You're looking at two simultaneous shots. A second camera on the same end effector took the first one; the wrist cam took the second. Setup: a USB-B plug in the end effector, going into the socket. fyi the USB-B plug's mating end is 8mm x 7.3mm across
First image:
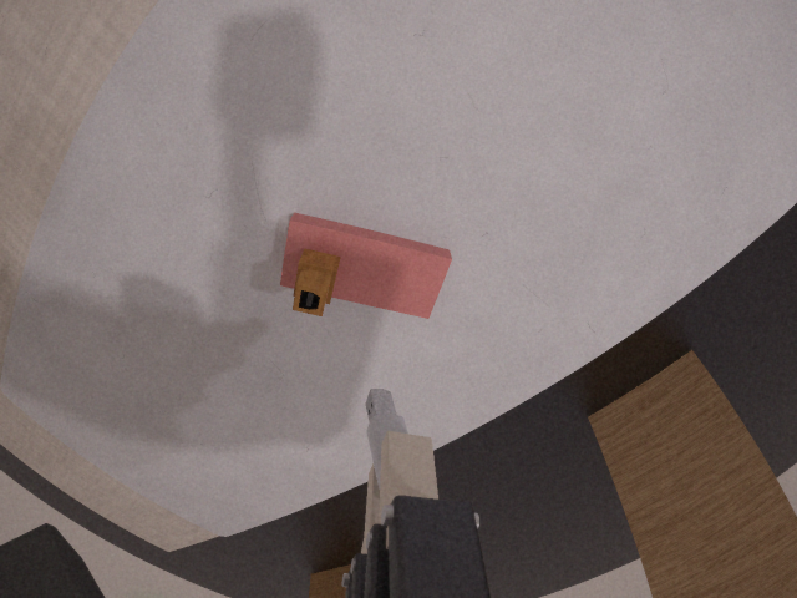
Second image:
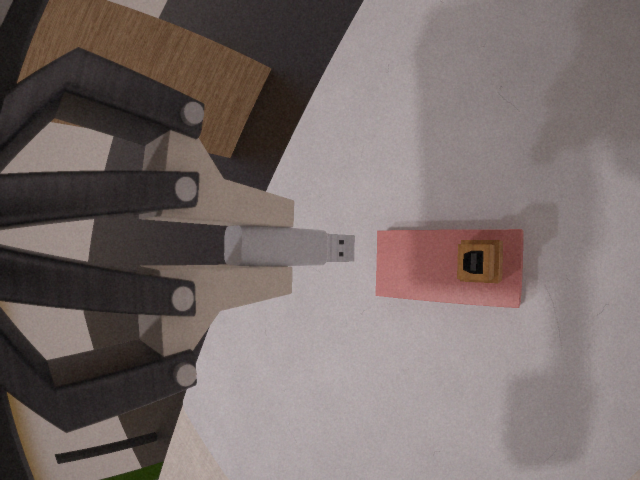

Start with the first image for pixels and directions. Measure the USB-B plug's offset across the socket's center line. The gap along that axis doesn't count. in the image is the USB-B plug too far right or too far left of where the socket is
too far right
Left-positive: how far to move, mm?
30.5 mm
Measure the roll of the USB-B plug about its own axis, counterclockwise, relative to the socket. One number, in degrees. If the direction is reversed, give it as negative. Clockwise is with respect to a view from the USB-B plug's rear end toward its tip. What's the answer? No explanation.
0
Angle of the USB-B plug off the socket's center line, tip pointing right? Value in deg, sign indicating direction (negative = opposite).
-12
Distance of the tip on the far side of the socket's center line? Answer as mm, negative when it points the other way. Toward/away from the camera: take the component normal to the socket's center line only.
6.2
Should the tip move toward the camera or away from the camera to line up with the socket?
Toward
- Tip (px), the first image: (378, 396)
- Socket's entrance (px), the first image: (309, 301)
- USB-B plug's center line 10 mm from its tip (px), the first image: (383, 419)
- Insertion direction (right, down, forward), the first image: [-0.01, -0.55, 0.83]
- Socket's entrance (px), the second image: (473, 262)
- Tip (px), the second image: (346, 248)
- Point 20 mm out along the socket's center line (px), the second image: (460, 263)
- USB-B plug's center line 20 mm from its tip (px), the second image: (293, 247)
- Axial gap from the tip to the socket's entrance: 39.8 mm
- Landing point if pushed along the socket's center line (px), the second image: (400, 249)
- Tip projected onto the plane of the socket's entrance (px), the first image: (380, 325)
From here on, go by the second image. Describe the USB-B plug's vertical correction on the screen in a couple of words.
Move it down
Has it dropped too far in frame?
No
